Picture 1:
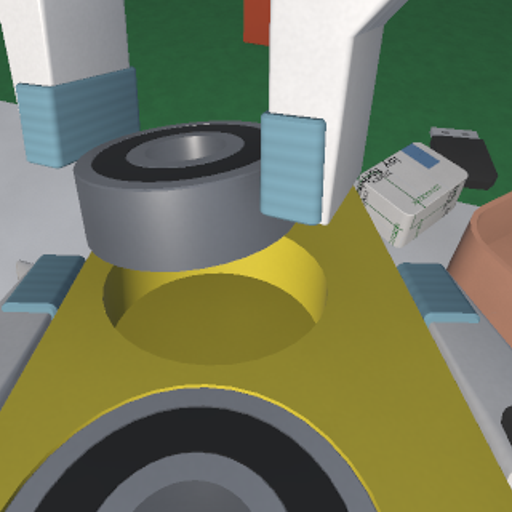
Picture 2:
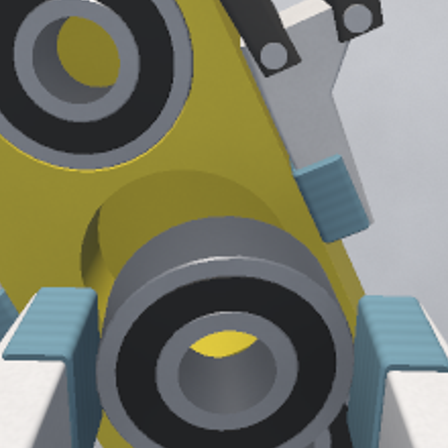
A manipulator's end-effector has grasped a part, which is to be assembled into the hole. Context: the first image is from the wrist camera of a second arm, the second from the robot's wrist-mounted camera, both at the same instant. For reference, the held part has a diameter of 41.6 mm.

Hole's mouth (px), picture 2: (186, 270)
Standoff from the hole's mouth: 10 mm
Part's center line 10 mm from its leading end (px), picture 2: (225, 357)
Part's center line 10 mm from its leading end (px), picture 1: (188, 166)
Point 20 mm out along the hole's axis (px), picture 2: (173, 333)
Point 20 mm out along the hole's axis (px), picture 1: (216, 182)
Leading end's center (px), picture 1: (194, 213)
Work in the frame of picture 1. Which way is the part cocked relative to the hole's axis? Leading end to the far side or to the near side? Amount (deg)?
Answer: 4° to the near side
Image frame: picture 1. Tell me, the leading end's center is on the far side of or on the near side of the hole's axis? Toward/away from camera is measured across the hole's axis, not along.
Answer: Far side
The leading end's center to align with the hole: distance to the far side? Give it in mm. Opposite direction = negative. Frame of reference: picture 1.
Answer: -7
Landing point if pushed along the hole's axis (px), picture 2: (223, 290)
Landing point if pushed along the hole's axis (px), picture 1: (194, 256)
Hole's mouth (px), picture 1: (216, 277)
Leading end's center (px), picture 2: (221, 320)
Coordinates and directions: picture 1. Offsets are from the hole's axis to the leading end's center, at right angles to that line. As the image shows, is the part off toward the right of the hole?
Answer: No
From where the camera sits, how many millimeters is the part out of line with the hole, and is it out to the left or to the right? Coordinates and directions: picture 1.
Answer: 4 mm, to the left
